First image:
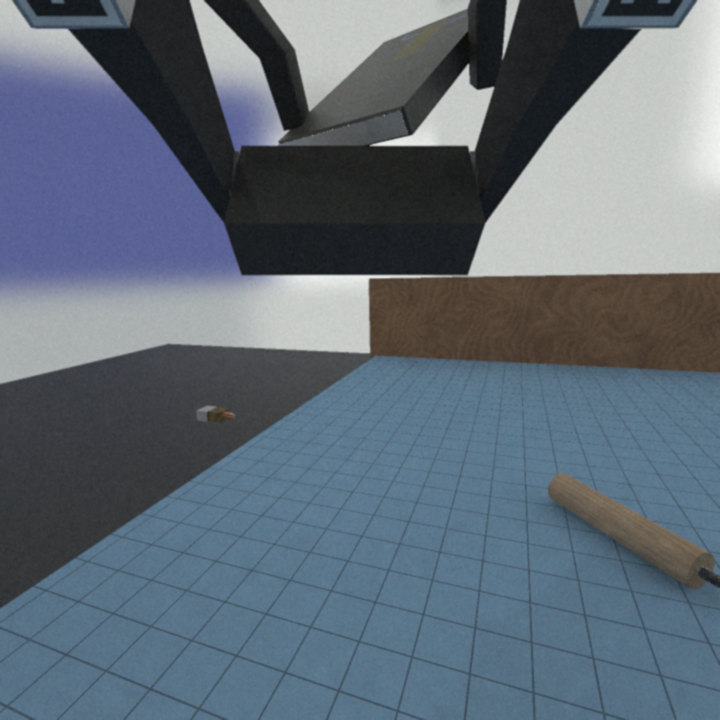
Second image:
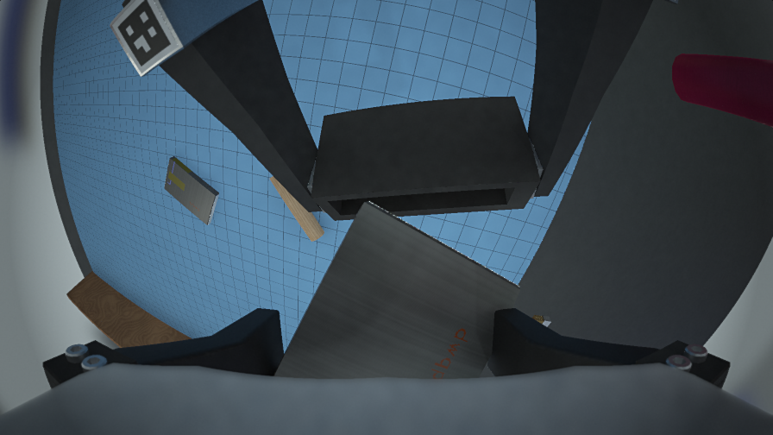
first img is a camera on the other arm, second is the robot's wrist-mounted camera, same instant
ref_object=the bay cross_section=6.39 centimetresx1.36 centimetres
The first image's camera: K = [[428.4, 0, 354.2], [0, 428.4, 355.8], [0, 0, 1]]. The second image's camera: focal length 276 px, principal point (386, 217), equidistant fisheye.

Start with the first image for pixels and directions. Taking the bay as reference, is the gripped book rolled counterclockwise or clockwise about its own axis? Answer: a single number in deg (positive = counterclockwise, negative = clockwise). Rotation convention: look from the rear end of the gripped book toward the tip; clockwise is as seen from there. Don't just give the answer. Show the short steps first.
Across its tip, its midline runs from (333, 129) to (342, 150)
Matched to the bay, that would run from (337, 129) to (338, 149)
So it's rolled about 27° clockwise
=> -27
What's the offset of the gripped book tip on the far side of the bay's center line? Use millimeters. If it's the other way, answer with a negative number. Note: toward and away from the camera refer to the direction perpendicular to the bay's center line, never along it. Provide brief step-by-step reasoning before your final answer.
The first image: tip at (337, 140), bay at (359, 172)
The second image: tip at (447, 248), bay at (420, 202)
Let g be the gap along the axis, d the offset away from the first image's camera, and s the offset to the right in the first image
s ≈ -8.1 mm
In the first image it looks 11.4 mm out along the axis: 0.59 g - 0.81 d - 0.03 s = 11.4
In the second image it looks 14.9 mm out along the axis: 0.91 g + 0.41 d + 0.04 s = 14.9
Solving: g = 17.3 mm, d = -1.2 mm
=> -1.2
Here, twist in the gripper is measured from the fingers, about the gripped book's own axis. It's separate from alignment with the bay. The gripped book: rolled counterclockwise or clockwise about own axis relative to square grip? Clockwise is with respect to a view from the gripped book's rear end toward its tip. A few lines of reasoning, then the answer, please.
Across its tip, its midline runs from (333, 129) to (342, 150)
Square in the fingers, that would run from (335, 129) to (340, 150)
So it's rolled about 14° clockwise
=> Clockwise
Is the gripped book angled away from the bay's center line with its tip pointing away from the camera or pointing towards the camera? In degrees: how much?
1 degree towards
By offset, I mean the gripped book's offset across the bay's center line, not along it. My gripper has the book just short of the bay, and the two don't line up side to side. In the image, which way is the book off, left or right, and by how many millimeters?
Left, 8.1 mm
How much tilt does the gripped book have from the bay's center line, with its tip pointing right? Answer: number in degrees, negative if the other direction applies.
-27
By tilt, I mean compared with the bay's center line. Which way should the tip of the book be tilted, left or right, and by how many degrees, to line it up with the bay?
Right, 27 degrees
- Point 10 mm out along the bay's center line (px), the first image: (359, 155)
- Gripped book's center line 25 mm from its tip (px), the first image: (367, 108)
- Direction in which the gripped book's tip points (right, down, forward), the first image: [-0.46, 0.75, -0.48]
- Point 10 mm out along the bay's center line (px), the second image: (421, 229)
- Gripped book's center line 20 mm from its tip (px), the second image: (419, 305)
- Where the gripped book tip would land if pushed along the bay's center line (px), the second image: (443, 199)
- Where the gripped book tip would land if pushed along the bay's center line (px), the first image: (336, 169)
